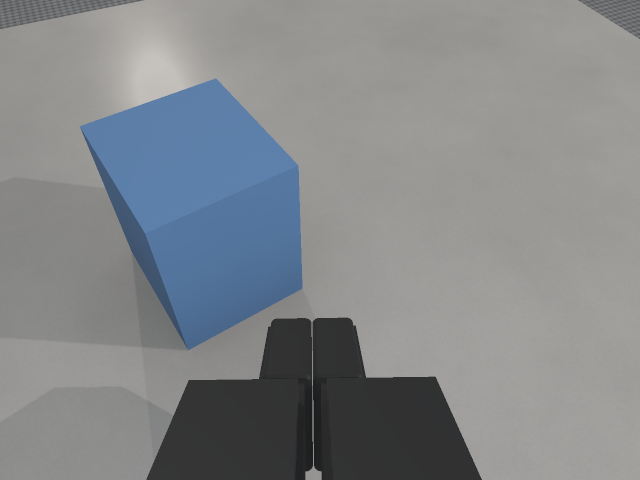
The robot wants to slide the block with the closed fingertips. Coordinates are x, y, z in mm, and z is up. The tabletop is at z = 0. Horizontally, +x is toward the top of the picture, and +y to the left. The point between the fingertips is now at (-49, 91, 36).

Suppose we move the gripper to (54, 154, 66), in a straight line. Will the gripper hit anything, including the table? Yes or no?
Yes
